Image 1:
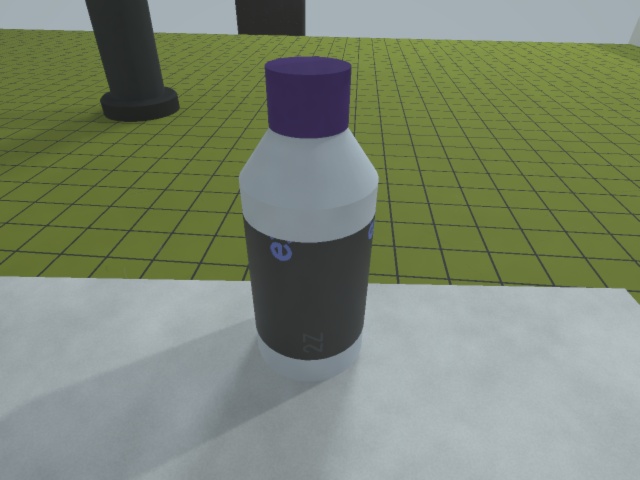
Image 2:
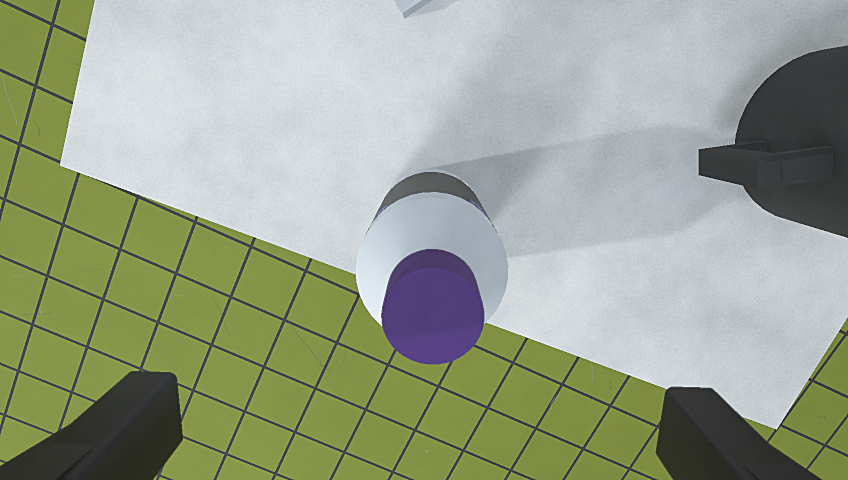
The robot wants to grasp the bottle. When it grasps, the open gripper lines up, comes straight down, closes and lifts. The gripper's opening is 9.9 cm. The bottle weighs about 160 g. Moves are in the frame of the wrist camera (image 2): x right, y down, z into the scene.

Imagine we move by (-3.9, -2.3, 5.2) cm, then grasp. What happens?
A finger hits the bottle on the way in.

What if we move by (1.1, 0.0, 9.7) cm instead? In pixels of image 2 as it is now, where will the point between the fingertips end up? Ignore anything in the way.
(450, 331)

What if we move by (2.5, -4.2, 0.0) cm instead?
(540, 210)

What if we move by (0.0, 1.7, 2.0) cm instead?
(421, 455)

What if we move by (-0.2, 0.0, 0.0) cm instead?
(411, 414)

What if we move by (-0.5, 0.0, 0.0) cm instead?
(397, 414)

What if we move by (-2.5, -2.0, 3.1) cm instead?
(327, 301)
